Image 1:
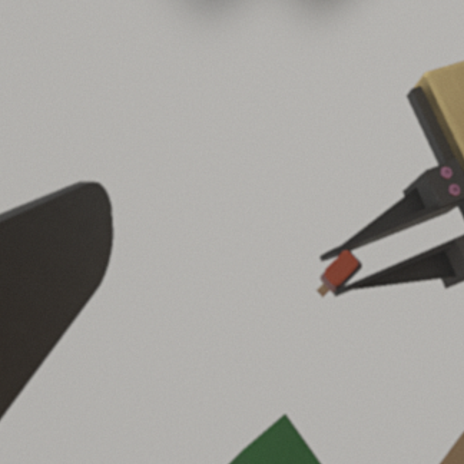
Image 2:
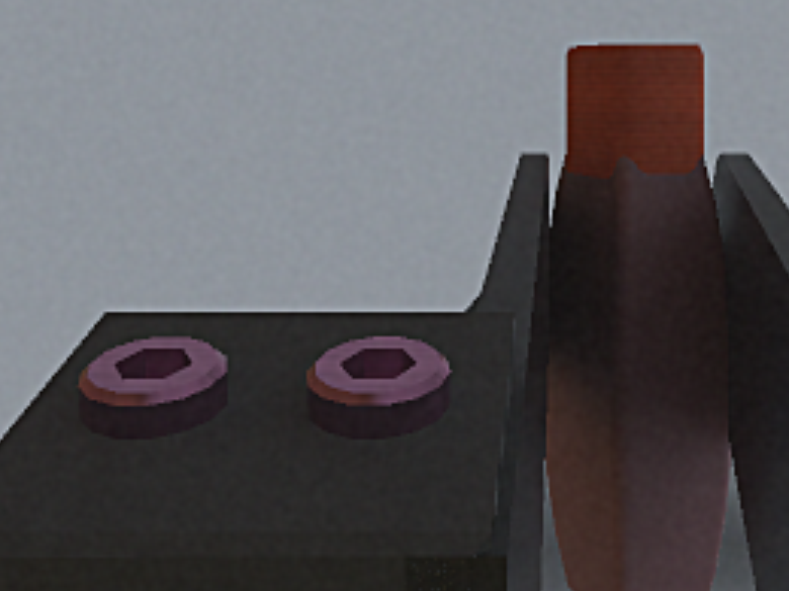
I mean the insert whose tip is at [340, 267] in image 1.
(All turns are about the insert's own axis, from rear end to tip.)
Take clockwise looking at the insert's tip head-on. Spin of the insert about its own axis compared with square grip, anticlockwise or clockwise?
anticlockwise
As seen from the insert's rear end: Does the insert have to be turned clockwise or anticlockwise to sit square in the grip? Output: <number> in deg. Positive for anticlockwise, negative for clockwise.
20.9
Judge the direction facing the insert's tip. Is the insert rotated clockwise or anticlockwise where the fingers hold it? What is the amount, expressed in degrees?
anticlockwise, 20.9 degrees
